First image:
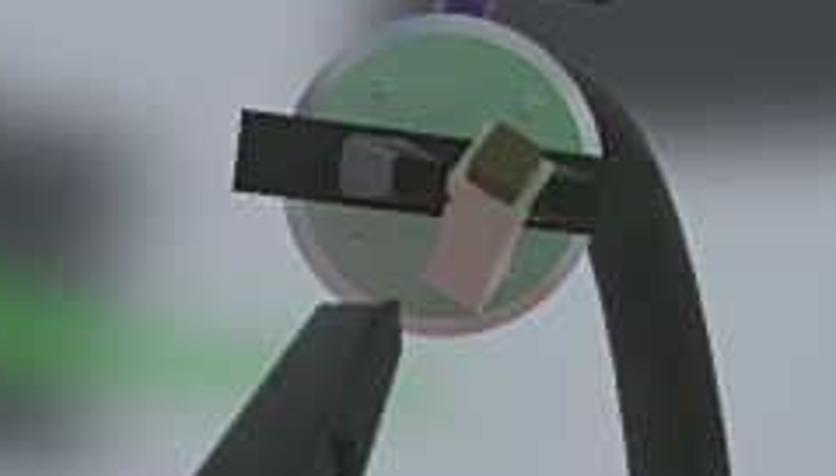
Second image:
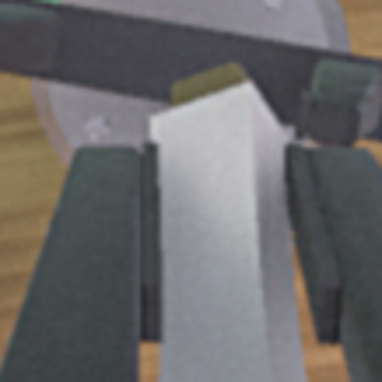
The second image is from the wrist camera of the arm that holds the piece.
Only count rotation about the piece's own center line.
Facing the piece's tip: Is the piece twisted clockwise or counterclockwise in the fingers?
Clockwise
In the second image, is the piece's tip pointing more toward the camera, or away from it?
Away
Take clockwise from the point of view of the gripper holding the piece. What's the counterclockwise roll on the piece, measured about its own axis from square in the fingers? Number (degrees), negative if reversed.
+27.2
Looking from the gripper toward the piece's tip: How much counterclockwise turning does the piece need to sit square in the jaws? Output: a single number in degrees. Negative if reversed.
-27.2
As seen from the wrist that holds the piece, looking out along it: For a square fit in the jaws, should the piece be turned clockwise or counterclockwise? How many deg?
Clockwise, 27.2°
